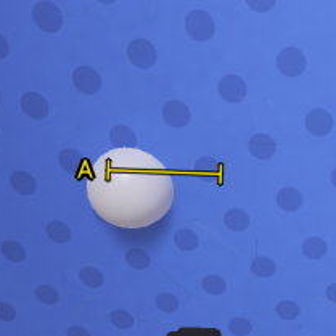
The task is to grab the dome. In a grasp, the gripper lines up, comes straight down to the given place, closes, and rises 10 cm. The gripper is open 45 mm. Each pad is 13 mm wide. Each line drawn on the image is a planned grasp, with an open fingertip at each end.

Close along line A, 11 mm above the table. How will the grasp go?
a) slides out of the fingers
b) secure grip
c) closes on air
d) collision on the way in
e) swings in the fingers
d
